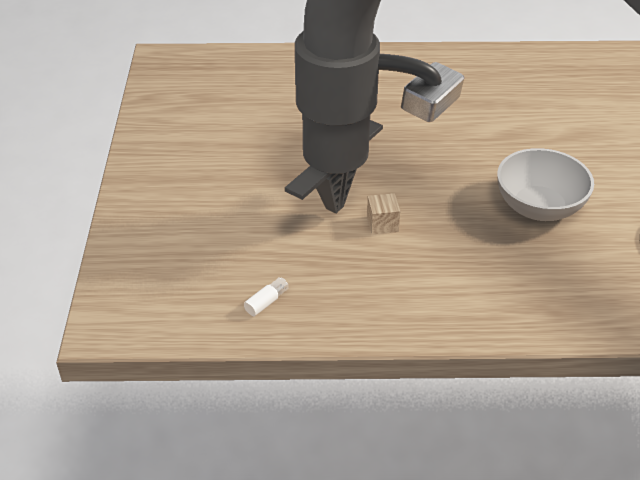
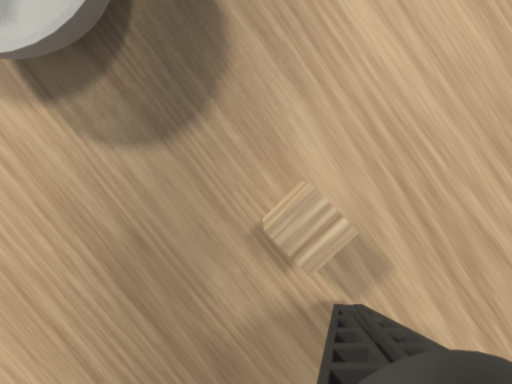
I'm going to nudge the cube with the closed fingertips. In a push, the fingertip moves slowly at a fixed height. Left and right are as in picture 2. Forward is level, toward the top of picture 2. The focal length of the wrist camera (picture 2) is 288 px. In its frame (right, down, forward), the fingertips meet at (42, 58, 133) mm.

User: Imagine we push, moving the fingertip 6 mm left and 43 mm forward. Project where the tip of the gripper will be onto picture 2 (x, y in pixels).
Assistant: (338, 224)

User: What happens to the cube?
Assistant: It slides, and turns counterclockwise by about 30° (seen from above).
